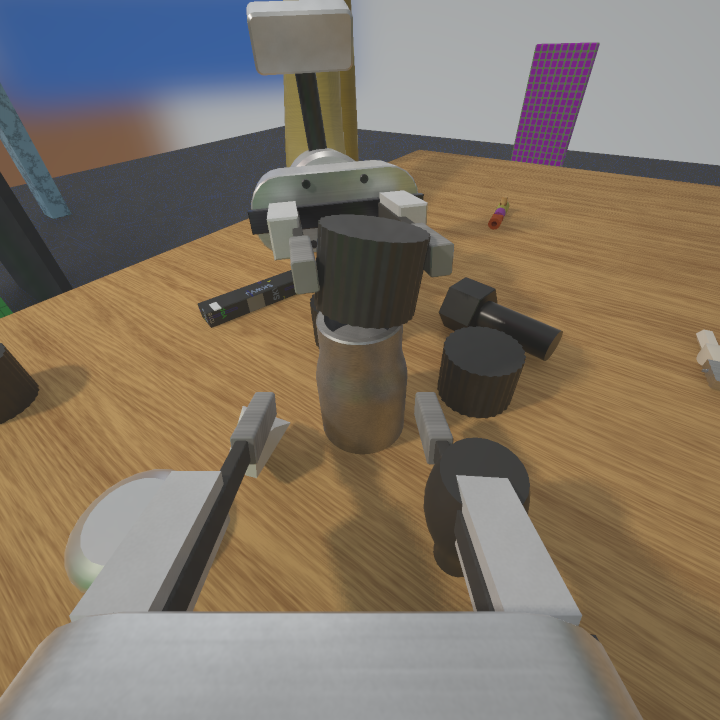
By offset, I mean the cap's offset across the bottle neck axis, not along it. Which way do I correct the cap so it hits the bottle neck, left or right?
left
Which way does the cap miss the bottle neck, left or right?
right
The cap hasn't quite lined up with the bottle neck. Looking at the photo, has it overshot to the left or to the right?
It has overshot to the right.
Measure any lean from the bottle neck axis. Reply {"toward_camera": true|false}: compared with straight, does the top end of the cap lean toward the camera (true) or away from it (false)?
{"toward_camera": false}
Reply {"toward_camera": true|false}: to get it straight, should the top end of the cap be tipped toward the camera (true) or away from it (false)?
{"toward_camera": true}
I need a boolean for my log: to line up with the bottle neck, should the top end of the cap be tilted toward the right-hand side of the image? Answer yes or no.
no
